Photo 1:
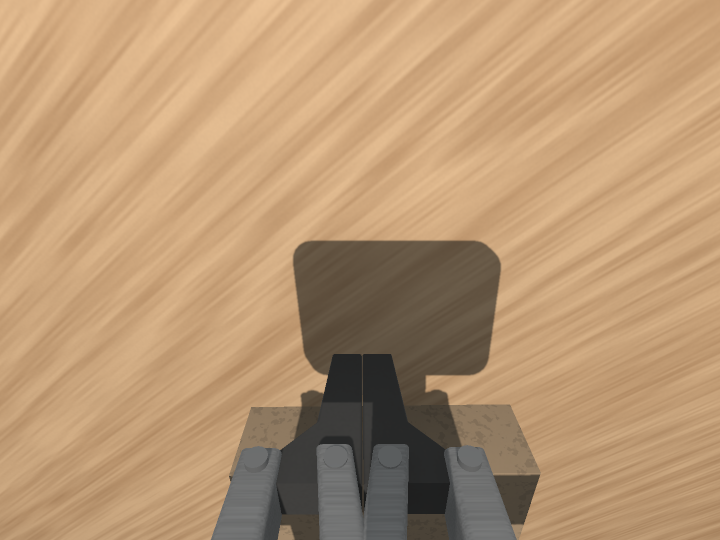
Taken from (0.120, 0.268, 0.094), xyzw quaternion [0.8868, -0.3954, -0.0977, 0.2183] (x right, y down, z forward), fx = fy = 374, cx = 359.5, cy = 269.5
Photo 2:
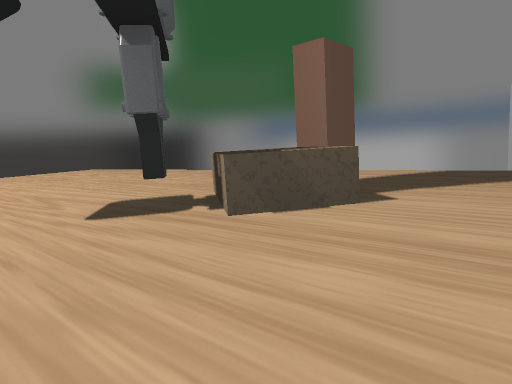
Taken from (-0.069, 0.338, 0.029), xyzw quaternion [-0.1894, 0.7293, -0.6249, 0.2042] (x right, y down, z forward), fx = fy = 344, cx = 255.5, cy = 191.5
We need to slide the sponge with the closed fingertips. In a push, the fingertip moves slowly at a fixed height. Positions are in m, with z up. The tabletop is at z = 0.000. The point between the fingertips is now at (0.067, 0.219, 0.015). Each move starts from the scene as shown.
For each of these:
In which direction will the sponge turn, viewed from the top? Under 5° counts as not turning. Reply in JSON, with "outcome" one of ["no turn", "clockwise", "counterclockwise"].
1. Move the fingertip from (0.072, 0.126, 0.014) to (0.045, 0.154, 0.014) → {"outcome": "no turn"}
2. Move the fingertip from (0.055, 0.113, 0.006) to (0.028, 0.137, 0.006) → {"outcome": "clockwise"}
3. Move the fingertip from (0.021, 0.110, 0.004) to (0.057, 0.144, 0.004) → {"outcome": "counterclockwise"}
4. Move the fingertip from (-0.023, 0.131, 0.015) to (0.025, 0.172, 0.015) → {"outcome": "no turn"}
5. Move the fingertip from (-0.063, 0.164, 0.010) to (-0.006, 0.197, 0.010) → {"outcome": "clockwise"}
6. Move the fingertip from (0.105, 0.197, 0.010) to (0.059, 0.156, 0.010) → {"outcome": "clockwise"}
